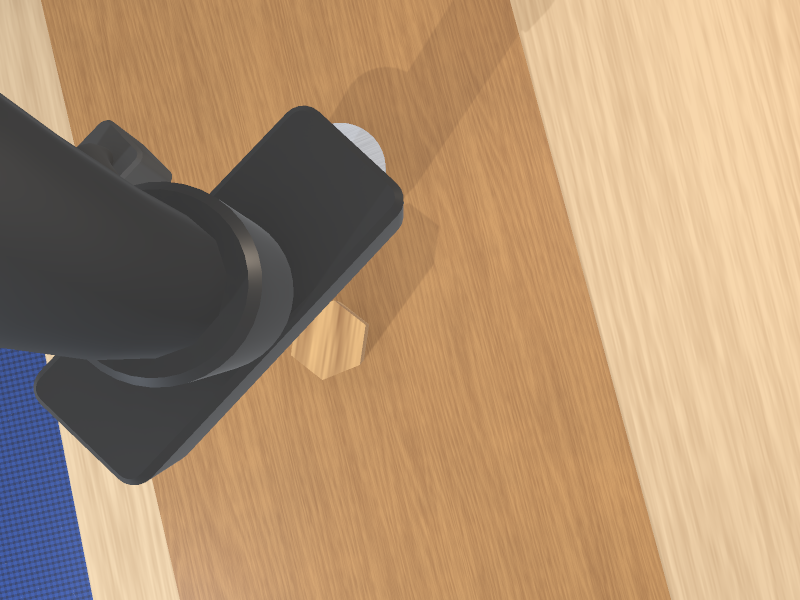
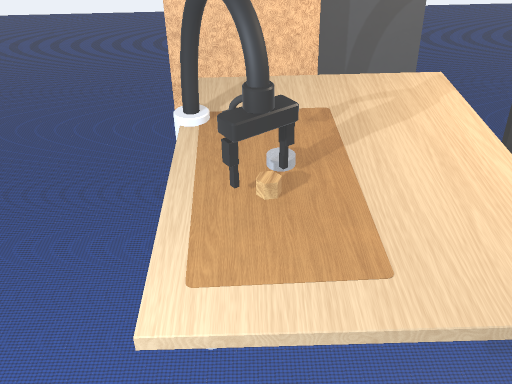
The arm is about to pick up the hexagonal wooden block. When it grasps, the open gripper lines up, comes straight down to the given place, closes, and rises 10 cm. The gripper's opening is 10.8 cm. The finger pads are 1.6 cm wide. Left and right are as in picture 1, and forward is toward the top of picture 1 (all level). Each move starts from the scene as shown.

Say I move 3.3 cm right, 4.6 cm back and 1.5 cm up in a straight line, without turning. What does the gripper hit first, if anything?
Nothing

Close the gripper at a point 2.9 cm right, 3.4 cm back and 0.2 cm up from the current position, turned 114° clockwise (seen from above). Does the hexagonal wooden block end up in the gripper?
Yes.

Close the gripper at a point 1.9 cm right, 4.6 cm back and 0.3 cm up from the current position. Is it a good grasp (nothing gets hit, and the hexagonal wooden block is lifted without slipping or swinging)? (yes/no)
yes

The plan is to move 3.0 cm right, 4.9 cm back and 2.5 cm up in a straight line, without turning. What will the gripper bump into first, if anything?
Nothing

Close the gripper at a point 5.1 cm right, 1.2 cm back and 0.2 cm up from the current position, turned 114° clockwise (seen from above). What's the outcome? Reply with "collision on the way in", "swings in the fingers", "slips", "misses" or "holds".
slips

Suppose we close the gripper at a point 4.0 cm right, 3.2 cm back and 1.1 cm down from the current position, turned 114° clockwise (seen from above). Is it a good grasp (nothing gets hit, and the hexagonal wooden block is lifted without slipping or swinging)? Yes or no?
Yes

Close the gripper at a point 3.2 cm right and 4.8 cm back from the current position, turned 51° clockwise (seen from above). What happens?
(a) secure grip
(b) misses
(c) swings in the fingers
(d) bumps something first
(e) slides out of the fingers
e

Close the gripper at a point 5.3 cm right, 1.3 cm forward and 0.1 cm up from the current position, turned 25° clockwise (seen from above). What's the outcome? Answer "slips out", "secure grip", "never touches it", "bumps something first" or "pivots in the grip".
bumps something first

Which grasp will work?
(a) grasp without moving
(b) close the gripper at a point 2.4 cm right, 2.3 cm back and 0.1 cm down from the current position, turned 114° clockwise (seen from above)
(b)
